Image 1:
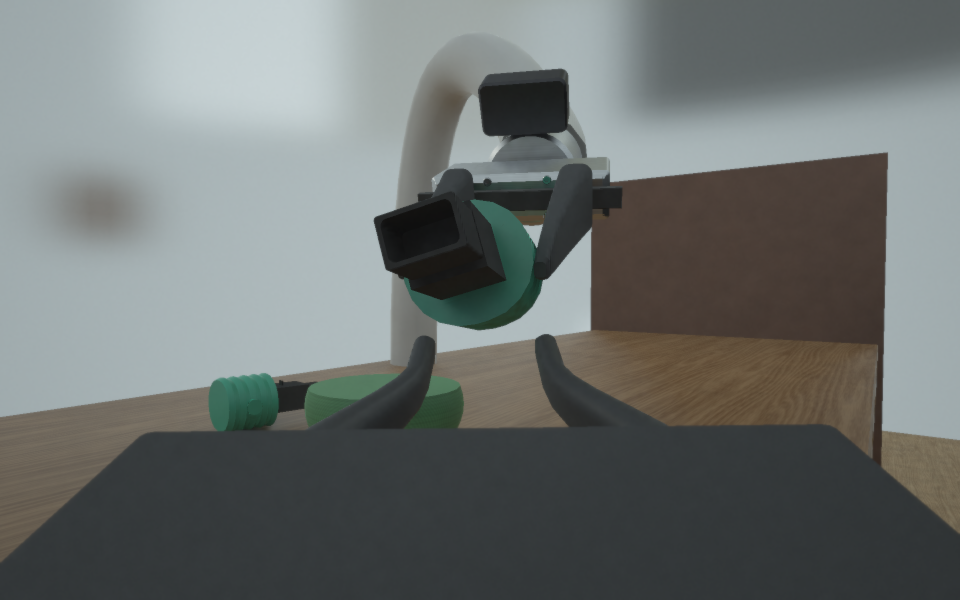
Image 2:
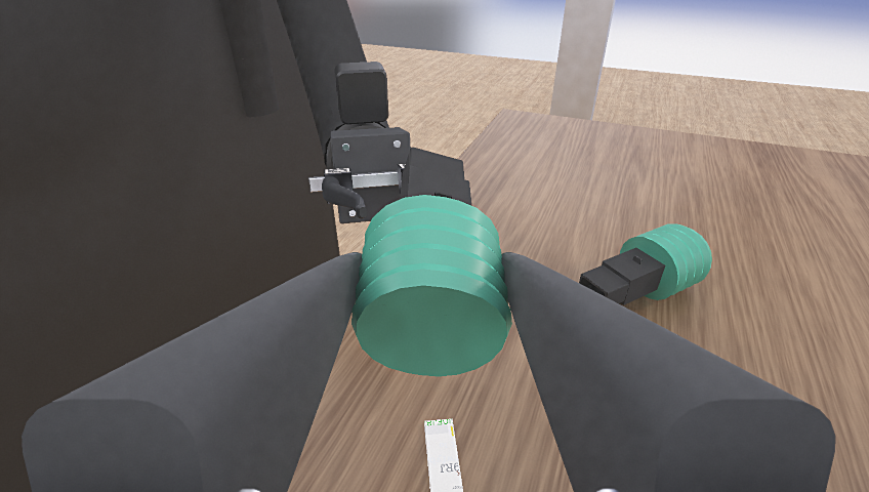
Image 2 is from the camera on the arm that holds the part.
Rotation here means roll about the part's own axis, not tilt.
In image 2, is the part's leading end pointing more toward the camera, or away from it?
away

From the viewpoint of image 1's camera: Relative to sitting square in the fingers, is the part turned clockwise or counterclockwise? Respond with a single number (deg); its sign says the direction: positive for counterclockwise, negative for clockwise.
17

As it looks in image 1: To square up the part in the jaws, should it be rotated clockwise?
yes
